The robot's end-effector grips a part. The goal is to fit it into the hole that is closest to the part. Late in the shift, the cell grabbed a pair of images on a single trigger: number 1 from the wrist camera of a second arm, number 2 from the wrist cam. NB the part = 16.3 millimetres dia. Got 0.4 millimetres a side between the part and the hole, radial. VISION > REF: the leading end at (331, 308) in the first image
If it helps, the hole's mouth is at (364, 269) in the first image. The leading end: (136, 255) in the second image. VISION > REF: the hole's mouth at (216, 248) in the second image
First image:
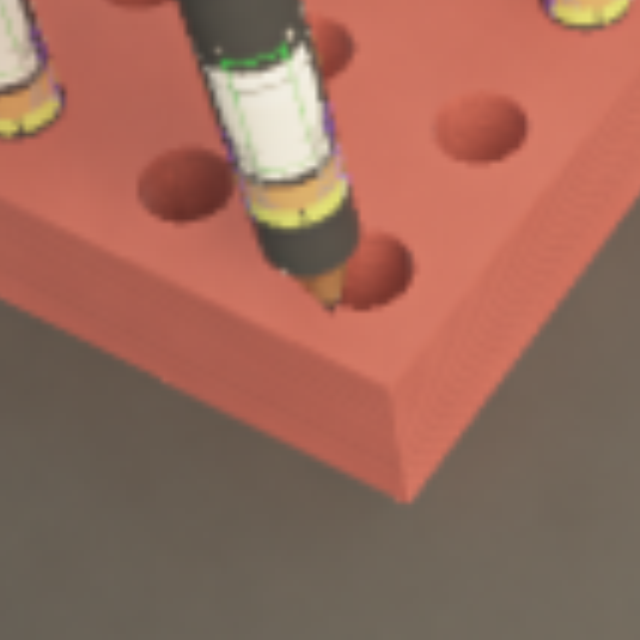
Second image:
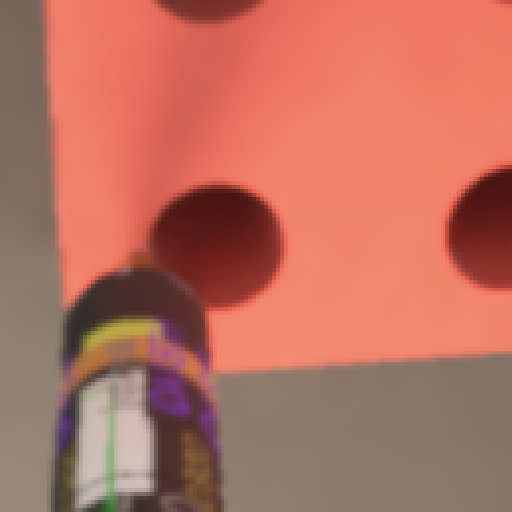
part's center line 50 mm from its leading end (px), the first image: (273, 111)
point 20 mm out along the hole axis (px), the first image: (350, 189)
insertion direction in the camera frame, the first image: [-0.01, 0.50, 0.87]
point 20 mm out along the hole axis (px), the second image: (237, 322)
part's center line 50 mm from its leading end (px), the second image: (137, 469)
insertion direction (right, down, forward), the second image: [-0.10, -0.46, 0.88]
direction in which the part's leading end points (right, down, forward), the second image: [-0.02, -0.47, 0.88]
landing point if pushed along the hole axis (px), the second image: (136, 254)
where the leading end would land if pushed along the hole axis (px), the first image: (331, 309)
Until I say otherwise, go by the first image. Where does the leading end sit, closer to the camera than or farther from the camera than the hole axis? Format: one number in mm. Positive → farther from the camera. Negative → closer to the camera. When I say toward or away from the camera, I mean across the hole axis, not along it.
-7.3
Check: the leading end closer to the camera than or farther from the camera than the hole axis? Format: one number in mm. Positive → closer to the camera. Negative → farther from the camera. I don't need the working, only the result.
7.3
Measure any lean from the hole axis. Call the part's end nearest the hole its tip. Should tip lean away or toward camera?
toward
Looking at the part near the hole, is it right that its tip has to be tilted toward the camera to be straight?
Yes
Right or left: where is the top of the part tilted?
left
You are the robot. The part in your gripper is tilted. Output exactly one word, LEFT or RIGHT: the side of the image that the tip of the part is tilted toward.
RIGHT
